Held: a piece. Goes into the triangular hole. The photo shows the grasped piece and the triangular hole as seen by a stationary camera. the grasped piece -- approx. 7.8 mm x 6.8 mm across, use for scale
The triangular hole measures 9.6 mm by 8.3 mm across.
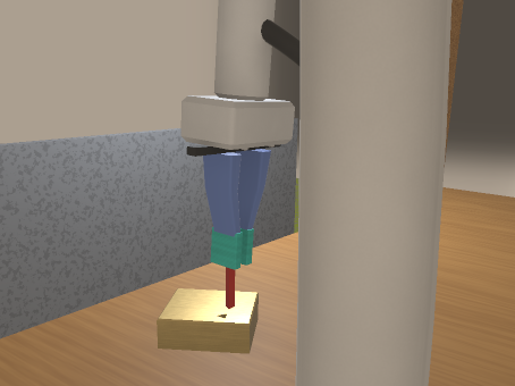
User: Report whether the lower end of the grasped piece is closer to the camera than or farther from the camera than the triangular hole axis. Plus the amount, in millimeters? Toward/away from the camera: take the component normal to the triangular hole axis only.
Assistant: Unclear from this view: probably between 4.0 mm closer and 6.0 mm farther. A closer look or another angle would help.

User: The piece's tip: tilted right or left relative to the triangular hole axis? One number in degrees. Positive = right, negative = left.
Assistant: 0

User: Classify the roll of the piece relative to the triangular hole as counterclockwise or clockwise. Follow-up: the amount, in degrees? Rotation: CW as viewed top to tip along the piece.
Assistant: Hard to tell from this view: somewhere between 59° clockwise and 2° clockwise. A closer look or another angle would help.

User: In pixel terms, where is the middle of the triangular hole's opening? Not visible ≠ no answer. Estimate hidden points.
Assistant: (222,316)

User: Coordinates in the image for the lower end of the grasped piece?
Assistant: (229,307)

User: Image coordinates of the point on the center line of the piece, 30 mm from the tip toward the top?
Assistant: (230,273)

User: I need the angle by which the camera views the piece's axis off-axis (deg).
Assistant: 66°

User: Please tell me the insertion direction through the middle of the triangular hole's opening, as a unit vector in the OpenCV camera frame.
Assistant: [-0.02, 0.95, 0.30]

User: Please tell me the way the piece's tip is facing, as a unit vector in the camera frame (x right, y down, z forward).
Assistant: [-0.03, 0.95, 0.30]

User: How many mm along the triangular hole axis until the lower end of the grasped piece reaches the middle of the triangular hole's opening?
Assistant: 8.4 mm

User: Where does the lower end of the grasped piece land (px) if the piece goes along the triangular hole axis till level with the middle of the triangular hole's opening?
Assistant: (229,316)

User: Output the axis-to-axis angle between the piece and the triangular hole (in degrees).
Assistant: 1°
